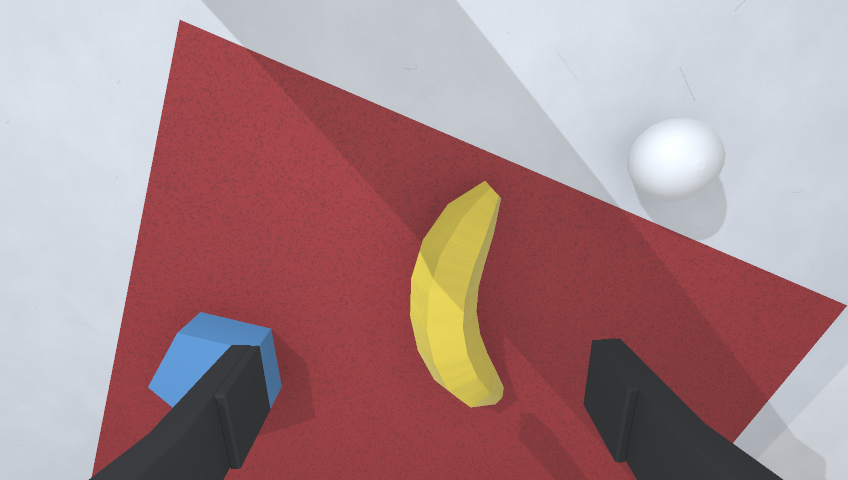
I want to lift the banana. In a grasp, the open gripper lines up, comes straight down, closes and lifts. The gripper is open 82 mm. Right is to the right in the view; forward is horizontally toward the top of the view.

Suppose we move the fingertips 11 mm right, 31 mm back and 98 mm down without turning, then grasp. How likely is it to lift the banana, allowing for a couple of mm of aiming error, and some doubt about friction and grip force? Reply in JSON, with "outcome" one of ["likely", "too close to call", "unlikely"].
{"outcome": "too close to call"}

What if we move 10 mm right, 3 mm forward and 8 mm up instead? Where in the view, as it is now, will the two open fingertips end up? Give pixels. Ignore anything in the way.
(295, 390) and (645, 384)

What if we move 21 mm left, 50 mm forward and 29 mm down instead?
(206, 164) and (494, 160)

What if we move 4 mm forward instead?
(264, 365) and (588, 360)
